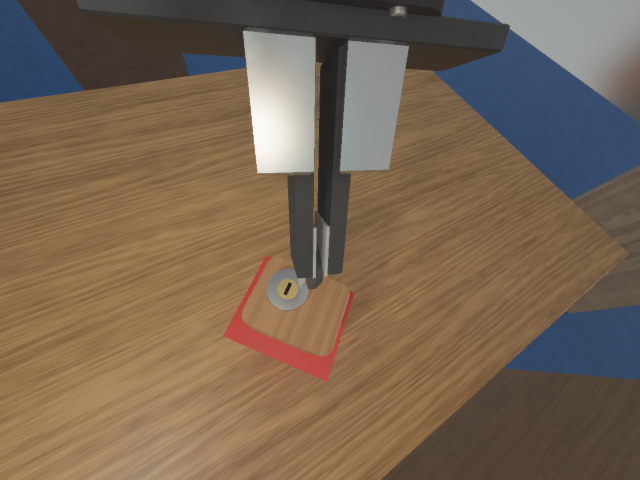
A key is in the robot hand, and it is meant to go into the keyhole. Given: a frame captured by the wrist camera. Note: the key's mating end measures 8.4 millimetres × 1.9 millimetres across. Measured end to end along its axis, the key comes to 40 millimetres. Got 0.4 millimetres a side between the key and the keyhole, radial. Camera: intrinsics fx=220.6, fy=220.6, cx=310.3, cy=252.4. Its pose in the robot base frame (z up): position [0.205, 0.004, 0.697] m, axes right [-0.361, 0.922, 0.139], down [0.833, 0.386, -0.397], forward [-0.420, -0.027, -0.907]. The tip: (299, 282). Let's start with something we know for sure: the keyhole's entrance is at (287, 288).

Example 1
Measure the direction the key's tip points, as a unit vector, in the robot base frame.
[0.04, -0.08, -1.00]
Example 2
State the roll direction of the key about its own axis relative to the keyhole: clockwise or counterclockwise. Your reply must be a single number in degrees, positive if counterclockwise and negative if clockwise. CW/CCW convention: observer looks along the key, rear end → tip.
+31.2
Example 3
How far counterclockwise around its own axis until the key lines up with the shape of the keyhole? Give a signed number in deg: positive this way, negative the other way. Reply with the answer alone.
-31.2
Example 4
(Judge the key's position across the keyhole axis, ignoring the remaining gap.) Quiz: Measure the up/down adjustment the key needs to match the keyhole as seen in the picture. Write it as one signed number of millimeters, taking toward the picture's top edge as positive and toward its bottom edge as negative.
+2.8 mm
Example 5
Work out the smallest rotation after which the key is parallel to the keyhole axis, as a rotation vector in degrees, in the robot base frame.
[4, 2, 0]
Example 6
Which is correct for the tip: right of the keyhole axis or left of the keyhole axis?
Right
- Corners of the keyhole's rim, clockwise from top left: (288, 282), (292, 283), (286, 295), (283, 294)
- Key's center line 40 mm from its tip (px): (317, 256)
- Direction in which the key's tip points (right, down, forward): [-0.22, 0.40, 0.89]
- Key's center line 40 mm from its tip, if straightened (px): (309, 256)
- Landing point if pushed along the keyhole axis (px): (296, 293)
